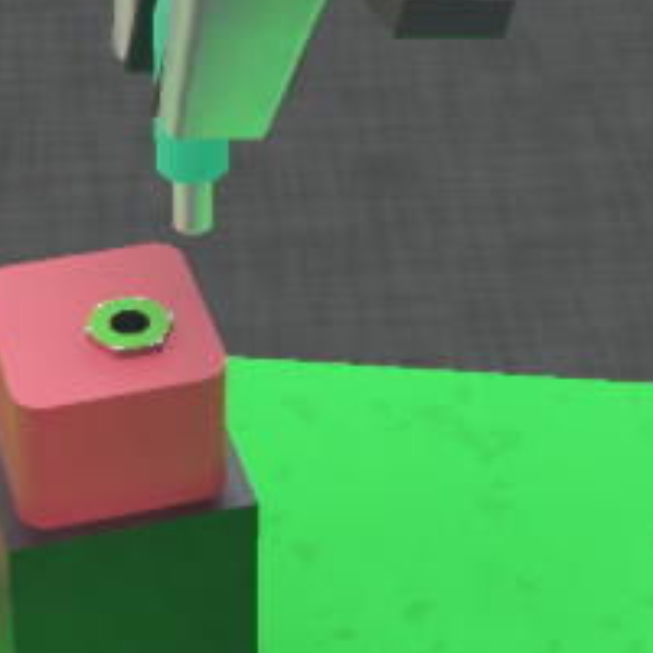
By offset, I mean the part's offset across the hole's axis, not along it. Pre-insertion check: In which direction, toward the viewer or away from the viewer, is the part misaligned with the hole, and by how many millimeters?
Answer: Away from the viewer, 3.4 mm

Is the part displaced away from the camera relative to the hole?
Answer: Yes

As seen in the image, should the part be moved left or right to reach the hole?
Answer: Left

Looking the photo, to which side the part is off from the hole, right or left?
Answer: Right
